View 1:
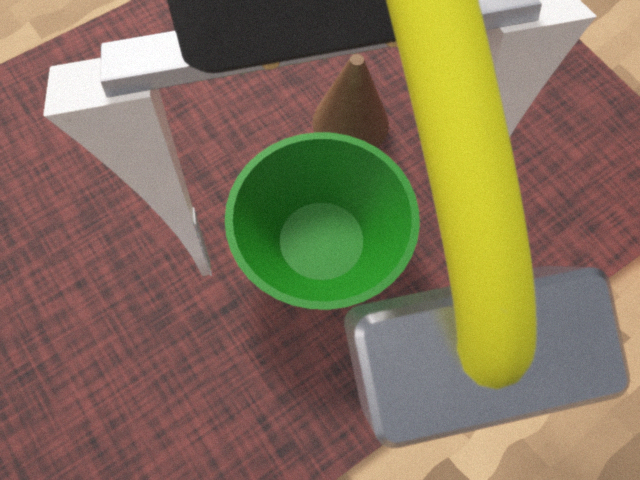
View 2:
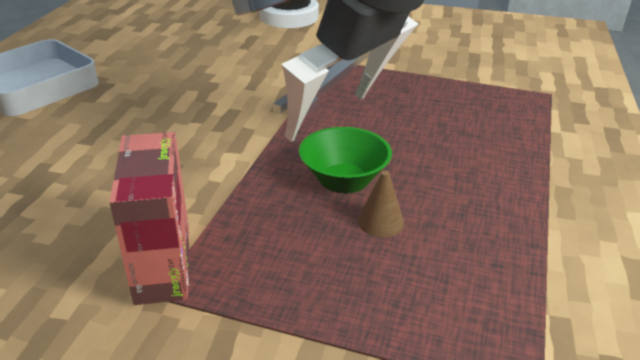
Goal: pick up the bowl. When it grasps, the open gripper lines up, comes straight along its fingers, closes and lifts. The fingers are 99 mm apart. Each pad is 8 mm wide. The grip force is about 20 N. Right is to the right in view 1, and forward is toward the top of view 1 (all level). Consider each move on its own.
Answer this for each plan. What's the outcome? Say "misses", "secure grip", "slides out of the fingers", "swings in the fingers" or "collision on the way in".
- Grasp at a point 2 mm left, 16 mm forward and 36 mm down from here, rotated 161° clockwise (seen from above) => secure grip
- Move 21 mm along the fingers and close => misses
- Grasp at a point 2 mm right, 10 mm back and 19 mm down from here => misses
